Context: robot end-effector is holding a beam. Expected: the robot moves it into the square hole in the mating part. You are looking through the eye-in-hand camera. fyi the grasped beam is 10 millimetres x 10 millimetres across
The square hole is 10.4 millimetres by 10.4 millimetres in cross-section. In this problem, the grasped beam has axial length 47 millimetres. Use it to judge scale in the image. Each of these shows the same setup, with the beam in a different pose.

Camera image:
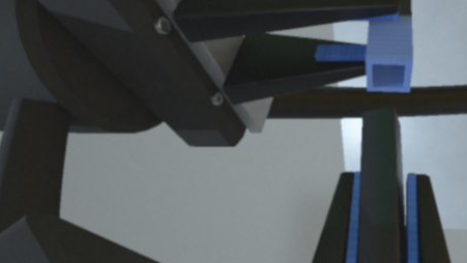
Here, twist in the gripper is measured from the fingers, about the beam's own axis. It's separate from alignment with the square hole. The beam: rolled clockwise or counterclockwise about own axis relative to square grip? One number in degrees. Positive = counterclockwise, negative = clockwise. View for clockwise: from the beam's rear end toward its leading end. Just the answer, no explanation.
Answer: 15
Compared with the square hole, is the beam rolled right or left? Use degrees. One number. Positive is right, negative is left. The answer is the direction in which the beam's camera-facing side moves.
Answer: -15
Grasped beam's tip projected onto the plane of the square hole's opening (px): (383, 88)

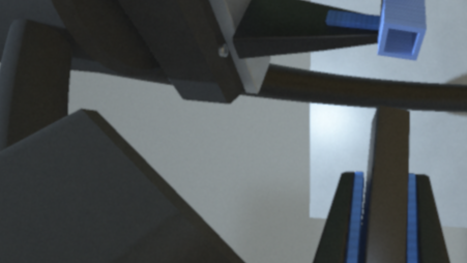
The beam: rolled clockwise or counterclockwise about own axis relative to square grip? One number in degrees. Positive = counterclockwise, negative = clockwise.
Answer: -12
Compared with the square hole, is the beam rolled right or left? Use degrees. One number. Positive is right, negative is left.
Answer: 4
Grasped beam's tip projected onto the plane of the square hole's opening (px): (392, 52)

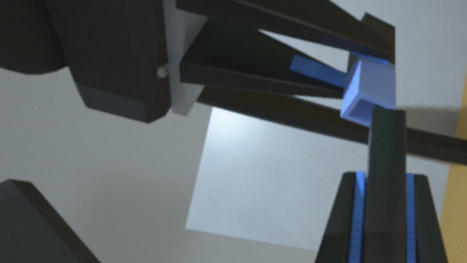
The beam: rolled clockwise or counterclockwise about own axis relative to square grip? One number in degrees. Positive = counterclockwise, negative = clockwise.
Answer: -7
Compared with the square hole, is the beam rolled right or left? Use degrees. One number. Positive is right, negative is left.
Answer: -21
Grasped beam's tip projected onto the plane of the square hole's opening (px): (387, 93)

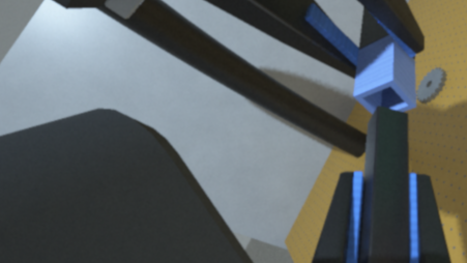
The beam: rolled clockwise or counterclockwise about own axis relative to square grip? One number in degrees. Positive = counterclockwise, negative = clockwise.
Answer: -19
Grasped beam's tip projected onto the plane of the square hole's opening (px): (388, 104)
